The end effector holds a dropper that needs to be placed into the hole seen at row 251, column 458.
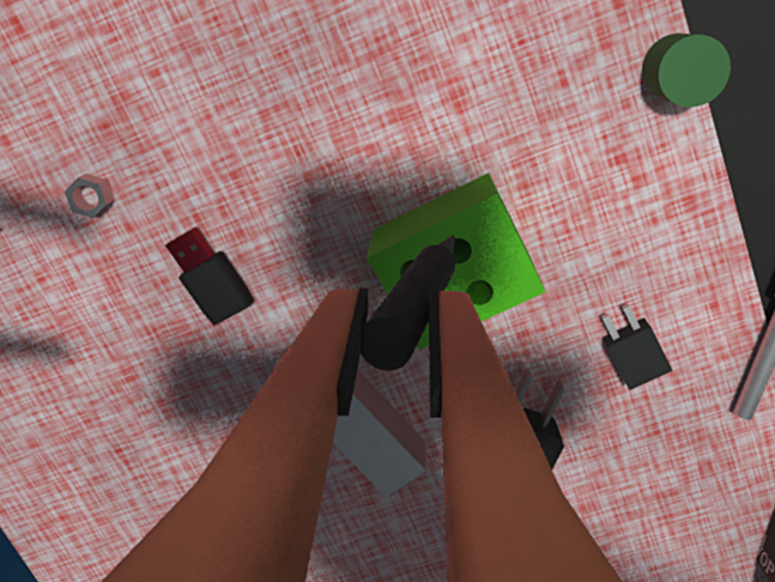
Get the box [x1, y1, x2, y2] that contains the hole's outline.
[444, 238, 471, 264]
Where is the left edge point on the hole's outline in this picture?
(444, 252)
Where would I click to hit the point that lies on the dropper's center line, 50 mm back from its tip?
(418, 291)
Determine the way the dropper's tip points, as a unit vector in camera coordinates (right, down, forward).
[0.19, -0.22, 0.96]
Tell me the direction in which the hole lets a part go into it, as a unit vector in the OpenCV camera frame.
[0.03, -0.32, 0.95]
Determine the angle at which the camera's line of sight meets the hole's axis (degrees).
18.8 degrees
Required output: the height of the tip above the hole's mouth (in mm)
37.7 mm
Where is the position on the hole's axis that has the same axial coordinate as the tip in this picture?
(464, 297)
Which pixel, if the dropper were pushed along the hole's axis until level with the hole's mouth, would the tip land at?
(448, 199)
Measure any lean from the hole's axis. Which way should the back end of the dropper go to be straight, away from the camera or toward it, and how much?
Away from the camera, 6.8 degrees.
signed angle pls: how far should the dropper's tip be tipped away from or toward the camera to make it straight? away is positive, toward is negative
-6.8°
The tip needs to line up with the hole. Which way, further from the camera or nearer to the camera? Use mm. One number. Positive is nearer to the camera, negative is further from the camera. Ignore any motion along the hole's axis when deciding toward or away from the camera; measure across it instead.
-16.8
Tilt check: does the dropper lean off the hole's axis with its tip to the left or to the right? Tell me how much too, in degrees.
right, 8.6 degrees
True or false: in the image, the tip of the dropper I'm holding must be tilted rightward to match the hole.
False
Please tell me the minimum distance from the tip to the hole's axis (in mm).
16.8 mm
